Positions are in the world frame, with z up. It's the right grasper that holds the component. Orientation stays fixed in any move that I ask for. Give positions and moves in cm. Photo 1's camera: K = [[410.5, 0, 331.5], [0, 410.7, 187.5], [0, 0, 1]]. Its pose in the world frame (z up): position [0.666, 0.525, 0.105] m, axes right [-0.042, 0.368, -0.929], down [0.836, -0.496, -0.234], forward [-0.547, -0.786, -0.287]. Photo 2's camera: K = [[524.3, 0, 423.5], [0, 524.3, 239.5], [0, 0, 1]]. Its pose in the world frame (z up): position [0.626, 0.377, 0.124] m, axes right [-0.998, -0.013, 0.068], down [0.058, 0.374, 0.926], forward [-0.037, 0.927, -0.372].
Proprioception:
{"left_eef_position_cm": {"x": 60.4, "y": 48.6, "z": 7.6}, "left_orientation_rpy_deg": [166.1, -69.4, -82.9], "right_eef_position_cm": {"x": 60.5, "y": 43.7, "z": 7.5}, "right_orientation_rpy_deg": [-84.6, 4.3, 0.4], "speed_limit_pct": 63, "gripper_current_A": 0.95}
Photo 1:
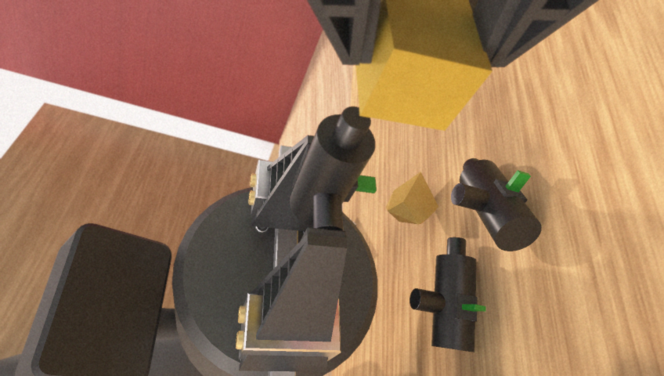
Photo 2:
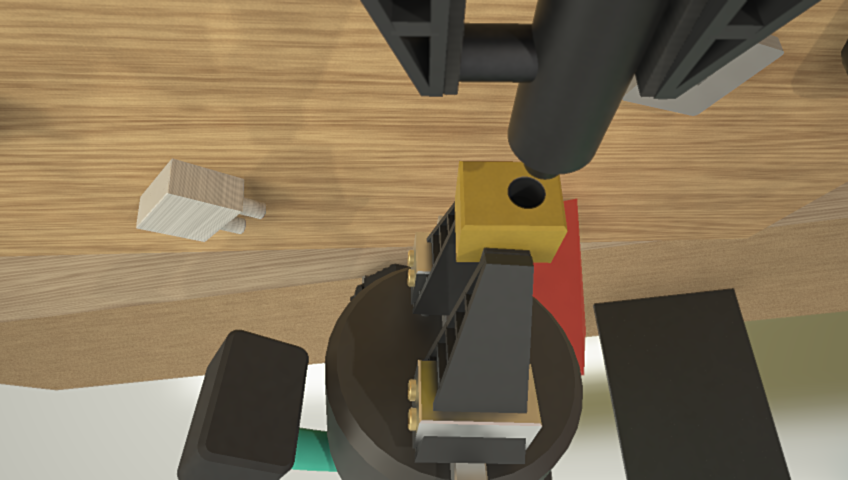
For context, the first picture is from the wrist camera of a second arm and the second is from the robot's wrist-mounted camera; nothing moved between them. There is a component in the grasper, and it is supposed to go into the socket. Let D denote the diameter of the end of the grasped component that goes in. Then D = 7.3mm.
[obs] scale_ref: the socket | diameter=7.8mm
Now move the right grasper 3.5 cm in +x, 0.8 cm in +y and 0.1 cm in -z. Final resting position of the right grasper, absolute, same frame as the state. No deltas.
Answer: {"x": 64.0, "y": 44.5, "z": 7.4}
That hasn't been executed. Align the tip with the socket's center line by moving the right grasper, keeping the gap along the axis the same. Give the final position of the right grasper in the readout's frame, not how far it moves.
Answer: {"x": 60.5, "y": 43.7, "z": 7.2}
